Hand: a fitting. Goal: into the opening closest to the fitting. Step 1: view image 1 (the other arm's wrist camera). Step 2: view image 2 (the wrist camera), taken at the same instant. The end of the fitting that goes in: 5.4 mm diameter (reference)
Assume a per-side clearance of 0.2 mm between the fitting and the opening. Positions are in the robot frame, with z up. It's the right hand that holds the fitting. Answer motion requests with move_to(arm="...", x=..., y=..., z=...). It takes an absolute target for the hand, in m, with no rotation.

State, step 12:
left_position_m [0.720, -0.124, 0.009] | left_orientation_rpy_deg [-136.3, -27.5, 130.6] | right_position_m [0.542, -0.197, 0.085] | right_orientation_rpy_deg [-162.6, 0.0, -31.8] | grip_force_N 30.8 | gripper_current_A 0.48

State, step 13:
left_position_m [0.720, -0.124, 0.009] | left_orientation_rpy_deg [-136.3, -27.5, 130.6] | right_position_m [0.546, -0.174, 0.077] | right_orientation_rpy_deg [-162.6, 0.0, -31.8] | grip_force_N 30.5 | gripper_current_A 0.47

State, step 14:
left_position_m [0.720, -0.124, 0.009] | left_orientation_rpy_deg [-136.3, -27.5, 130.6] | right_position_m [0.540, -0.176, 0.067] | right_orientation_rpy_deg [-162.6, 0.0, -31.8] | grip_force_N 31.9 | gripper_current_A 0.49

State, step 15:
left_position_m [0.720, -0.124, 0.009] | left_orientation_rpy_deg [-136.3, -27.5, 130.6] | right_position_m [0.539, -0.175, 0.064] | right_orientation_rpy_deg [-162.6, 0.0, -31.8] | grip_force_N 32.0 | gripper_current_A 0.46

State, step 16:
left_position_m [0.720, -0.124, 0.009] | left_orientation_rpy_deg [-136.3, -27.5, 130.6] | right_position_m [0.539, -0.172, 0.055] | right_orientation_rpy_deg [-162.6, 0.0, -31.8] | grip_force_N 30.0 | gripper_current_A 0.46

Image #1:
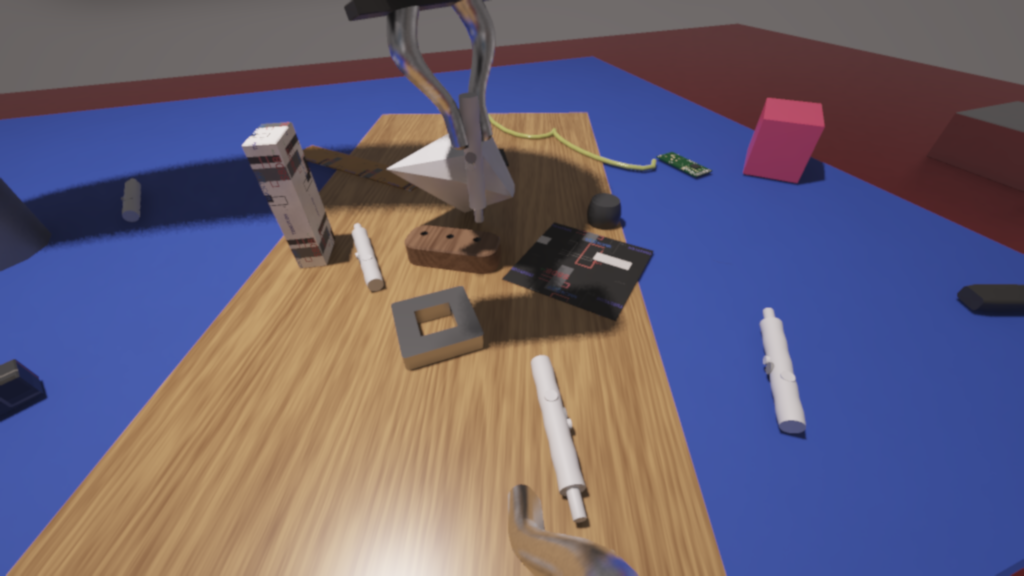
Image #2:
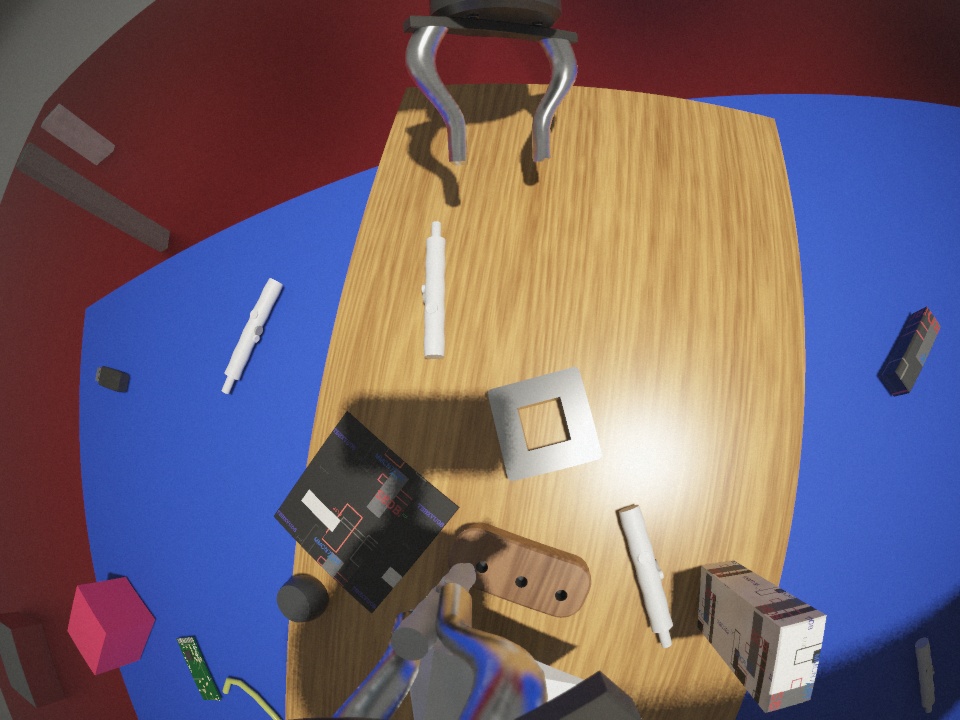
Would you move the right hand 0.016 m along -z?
move_to(arm="right", x=0.539, y=-0.172, z=0.039)
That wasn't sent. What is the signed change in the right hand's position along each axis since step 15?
[0.000, 0.003, -0.009]
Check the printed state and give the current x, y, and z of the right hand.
[0.539, -0.172, 0.055]
